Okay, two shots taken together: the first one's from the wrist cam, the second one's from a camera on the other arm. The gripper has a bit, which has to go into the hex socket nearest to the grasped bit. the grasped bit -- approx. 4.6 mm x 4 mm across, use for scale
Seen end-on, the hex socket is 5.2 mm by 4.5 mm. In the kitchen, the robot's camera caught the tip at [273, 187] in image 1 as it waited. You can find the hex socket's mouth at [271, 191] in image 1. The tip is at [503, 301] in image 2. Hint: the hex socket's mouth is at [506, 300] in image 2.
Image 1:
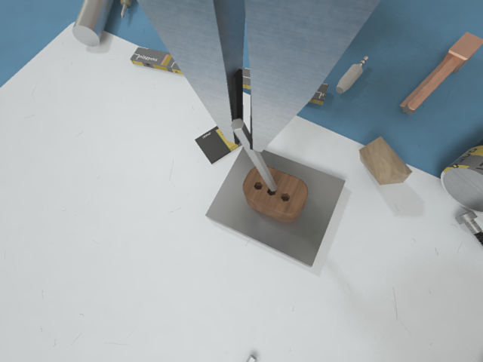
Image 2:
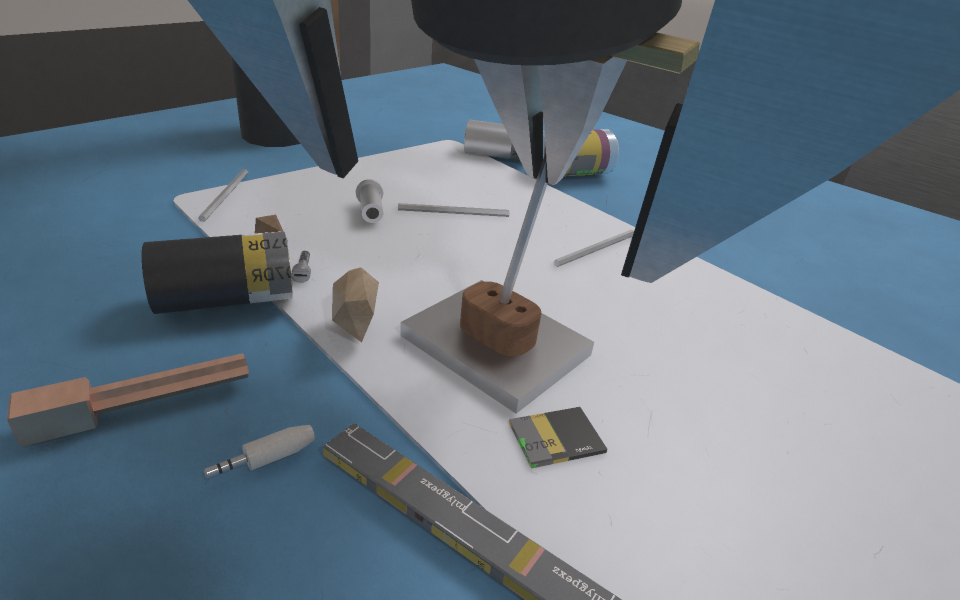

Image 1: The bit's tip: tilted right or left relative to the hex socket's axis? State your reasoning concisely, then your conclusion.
Tip at [273, 187]
50 mm back along its center line: [253, 153]
If it were straight, that would be at [271, 142]
The difference has a component of 18.1 px left
At about 2.56 px/mm, that's 18.1 / 2.56 = 7.1 mm
Its rear end leans asin(7.1 / 50) = 8° that way, so its tip points right
So: right

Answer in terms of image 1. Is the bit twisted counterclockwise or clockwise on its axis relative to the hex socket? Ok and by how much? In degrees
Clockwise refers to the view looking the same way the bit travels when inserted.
Hard to tell from this view: somewhere between 2° clockwise and 29° counterclockwise. I'd look again from closer, or from another side.

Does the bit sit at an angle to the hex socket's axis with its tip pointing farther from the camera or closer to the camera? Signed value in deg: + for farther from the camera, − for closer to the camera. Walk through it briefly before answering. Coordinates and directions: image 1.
Tip at [273, 187]
50 mm back along its center line: [253, 153]
If it were straight, that would be at [271, 142]
The difference has a component of 8.1 px closer to the camera
At about 2.24 px/mm, that's 8.1 / 2.24 = 3.6 mm
Its rear end leans asin(3.6 / 50) = 4° that way, so its tip points farther from the camera
So: 4

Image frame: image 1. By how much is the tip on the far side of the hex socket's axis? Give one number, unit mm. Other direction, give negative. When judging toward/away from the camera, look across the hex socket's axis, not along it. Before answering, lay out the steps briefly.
Image 1: tip at [273, 187], hex socket at [271, 191]
Image 2: tip at [503, 301], hex socket at [506, 300]
Let g be the gap along the axis, d the offset away from image 1's camera, and s the offset to the right in image 1
s ≈ 1.0 mm
In image 1 it looks 1.8 mm out along the axis: 0.34 g + 0.94 d - 0.01 s = 1.8
In image 2 it looks -0.5 mm out along the axis: 0.84 g - 0.54 d + 0.08 s = -0.5
Solving: g = 0.4 mm, d = 1.8 mm
So: 1.8
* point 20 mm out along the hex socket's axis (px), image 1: [270, 177]
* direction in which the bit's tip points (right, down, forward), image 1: [0.25, 0.30, 0.92]
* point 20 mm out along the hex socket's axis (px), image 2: [511, 262]
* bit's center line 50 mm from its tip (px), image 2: [536, 199]
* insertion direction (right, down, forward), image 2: [-0.09, 0.83, 0.55]
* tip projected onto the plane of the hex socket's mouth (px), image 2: [503, 302]
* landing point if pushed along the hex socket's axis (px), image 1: [273, 188]

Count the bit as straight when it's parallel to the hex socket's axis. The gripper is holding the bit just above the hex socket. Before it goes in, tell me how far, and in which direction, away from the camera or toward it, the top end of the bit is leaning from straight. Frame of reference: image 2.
3 degrees, away from the camera
